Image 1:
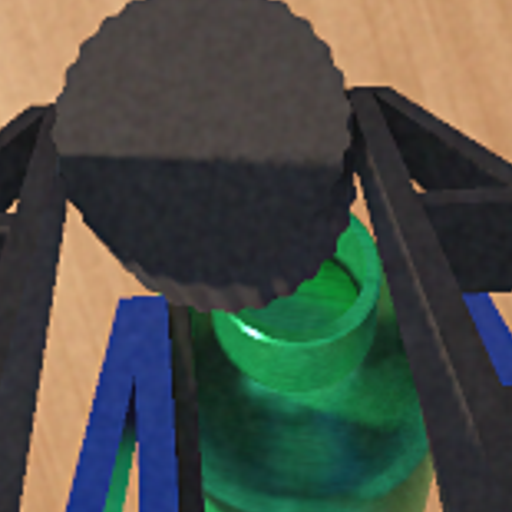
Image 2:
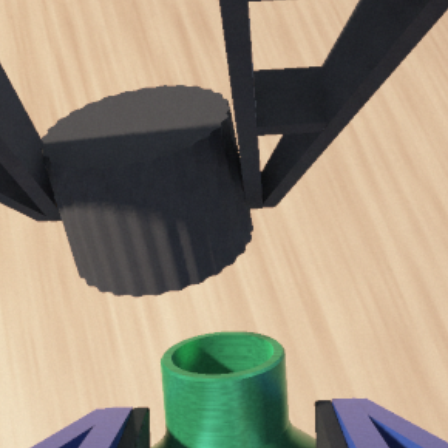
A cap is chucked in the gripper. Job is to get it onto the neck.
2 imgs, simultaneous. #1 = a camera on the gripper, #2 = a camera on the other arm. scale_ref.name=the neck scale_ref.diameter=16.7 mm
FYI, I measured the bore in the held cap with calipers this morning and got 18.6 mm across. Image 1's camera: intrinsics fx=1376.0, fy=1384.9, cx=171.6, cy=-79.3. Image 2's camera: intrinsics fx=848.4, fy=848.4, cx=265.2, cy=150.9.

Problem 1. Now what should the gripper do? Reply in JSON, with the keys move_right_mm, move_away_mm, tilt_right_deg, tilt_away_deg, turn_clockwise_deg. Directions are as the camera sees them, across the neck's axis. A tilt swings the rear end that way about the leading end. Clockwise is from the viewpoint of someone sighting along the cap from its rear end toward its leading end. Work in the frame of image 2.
{"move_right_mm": 6.5, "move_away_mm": -0.9, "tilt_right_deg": 7, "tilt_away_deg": 17, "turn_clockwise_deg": 0}

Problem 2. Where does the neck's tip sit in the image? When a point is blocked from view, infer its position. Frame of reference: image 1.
(295, 264)

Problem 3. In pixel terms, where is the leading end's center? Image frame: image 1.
(224, 178)

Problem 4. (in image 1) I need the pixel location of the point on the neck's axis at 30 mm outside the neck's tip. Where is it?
(300, 79)

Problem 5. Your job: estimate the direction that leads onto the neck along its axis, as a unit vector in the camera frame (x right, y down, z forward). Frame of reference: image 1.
[0.05, 0.68, 0.73]

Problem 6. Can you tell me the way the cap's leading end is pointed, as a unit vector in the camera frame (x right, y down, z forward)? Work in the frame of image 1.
[0.14, 0.42, 0.89]

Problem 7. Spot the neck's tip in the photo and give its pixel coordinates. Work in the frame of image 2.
(222, 353)

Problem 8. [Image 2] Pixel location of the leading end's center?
(165, 242)

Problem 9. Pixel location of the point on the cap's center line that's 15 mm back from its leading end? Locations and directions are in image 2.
(139, 140)

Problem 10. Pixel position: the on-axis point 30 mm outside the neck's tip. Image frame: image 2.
(206, 130)

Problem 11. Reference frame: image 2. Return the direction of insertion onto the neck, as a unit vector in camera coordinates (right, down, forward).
[0.06, 0.99, 0.15]

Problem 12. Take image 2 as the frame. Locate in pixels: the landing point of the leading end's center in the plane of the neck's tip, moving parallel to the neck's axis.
(174, 355)

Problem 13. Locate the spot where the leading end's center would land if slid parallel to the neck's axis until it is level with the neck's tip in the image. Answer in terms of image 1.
(228, 265)
